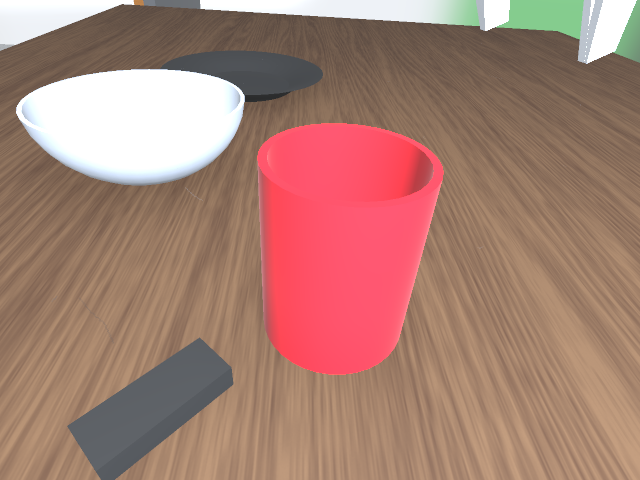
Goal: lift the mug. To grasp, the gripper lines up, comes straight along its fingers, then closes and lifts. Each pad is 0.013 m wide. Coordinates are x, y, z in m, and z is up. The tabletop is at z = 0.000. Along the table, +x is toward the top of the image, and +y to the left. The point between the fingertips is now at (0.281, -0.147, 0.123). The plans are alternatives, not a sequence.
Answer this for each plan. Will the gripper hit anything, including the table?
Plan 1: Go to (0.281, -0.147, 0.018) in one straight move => No
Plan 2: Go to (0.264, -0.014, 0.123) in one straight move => No
